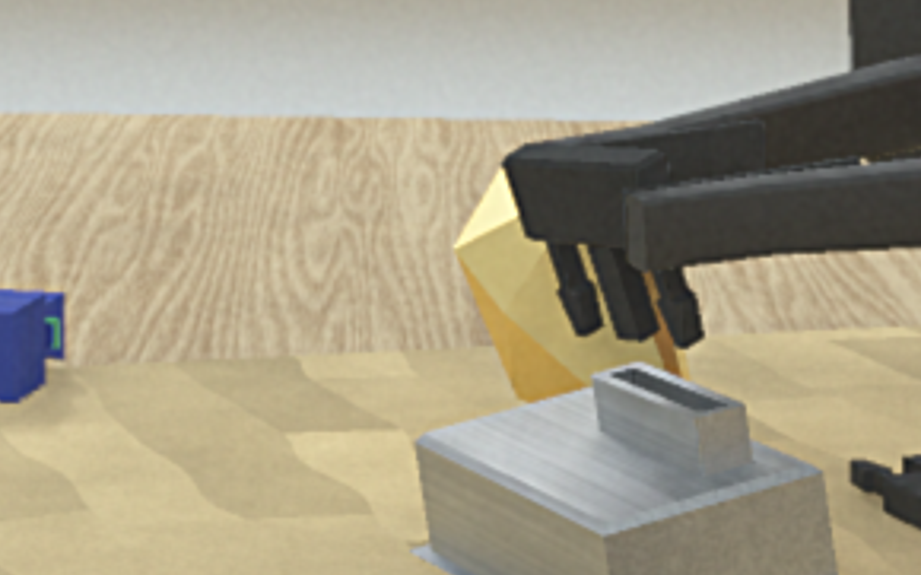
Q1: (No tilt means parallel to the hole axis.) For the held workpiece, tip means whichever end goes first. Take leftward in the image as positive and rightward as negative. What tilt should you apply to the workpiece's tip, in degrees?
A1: 9°
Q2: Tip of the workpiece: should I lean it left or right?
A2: Left.
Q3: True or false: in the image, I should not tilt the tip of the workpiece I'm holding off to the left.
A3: False
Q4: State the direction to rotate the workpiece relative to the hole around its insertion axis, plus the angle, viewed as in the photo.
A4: clockwise, 14°
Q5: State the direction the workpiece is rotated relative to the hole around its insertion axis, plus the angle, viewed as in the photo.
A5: counterclockwise, 14°
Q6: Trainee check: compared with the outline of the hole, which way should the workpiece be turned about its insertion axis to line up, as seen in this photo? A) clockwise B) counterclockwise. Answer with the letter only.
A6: A
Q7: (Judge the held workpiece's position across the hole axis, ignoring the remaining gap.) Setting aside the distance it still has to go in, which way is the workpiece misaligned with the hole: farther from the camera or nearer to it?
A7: Farther
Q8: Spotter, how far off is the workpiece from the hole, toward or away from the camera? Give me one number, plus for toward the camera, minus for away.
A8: -3.5 mm
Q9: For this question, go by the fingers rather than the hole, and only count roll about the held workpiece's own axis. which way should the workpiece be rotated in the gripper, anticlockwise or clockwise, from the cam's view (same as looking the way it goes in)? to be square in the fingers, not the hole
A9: clockwise
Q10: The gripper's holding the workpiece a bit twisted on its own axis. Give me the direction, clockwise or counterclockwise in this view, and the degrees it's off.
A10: Counterclockwise, 19°
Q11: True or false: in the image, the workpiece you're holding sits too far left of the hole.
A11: True
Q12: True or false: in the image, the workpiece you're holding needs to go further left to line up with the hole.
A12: False
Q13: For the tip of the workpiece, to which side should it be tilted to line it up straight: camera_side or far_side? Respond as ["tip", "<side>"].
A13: ["tip", "camera_side"]
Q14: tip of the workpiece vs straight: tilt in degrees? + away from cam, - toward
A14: +4°
